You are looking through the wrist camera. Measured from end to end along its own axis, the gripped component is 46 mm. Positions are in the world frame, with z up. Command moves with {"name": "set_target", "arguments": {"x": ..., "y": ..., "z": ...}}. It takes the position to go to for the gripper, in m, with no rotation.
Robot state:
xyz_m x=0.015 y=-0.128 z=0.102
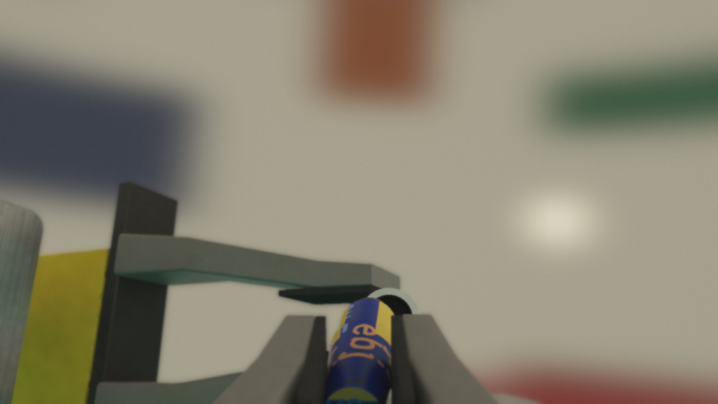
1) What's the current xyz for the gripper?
x=0.015 y=-0.128 z=0.102
